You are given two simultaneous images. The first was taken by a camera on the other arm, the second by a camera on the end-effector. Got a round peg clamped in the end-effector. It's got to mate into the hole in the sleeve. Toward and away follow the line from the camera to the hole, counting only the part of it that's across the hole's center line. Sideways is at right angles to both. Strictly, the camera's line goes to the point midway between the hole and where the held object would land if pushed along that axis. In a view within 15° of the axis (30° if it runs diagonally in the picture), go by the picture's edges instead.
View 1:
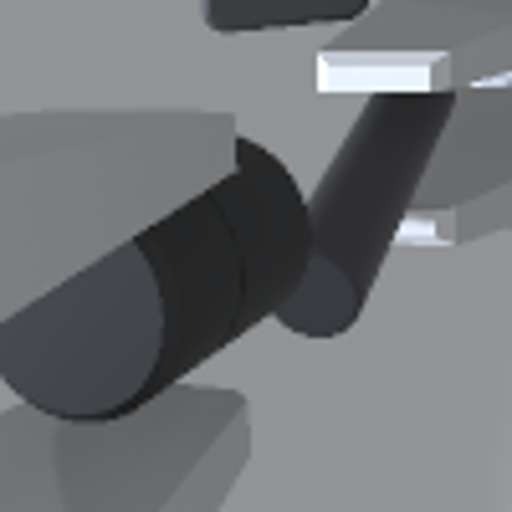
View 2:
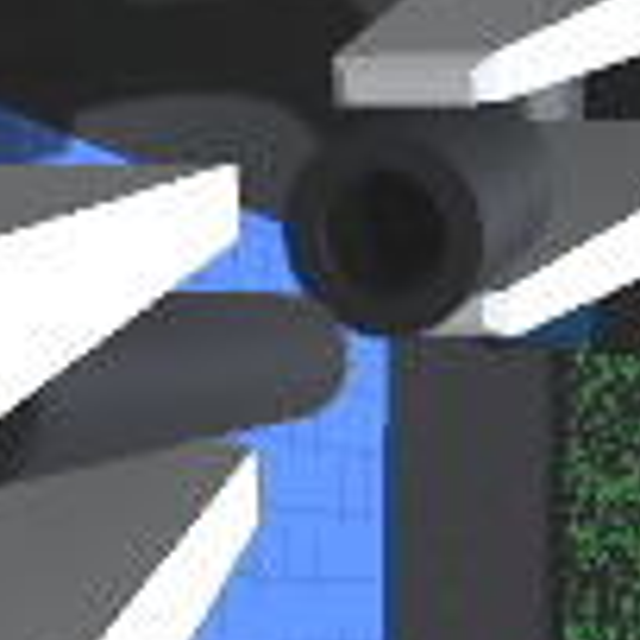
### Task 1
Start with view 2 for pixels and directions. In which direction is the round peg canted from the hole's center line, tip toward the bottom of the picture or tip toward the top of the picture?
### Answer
Down
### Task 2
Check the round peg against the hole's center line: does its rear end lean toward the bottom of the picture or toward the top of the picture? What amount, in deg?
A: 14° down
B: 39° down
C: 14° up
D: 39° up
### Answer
C
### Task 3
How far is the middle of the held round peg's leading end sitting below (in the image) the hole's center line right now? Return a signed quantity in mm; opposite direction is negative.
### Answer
+8.2
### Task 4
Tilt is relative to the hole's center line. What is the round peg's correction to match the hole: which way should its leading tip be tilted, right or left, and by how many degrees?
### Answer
Right, 4 degrees
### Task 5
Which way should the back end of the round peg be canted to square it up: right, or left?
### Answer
It should be canted left.
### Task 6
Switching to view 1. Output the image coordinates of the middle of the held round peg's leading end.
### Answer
(310, 295)
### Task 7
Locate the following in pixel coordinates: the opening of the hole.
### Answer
(218, 229)
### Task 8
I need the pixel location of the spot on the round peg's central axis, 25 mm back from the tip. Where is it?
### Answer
(368, 185)
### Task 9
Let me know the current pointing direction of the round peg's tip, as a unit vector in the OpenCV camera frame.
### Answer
[-0.31, 0.35, -0.88]
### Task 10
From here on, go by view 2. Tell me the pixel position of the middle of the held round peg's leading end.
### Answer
(291, 356)
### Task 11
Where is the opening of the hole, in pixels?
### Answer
(380, 234)
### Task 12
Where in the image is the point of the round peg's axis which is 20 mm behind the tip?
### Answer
(203, 365)
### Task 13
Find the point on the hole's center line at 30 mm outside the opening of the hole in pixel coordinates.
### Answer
(235, 326)
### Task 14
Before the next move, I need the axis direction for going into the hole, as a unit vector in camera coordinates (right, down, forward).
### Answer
[0.36, -0.13, 0.92]
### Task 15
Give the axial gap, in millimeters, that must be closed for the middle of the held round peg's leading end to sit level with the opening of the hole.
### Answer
8.7 mm
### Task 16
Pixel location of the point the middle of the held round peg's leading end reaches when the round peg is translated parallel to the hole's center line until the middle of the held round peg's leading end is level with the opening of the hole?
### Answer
(329, 328)
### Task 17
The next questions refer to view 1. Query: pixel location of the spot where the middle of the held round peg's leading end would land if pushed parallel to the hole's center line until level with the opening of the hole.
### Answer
(275, 320)
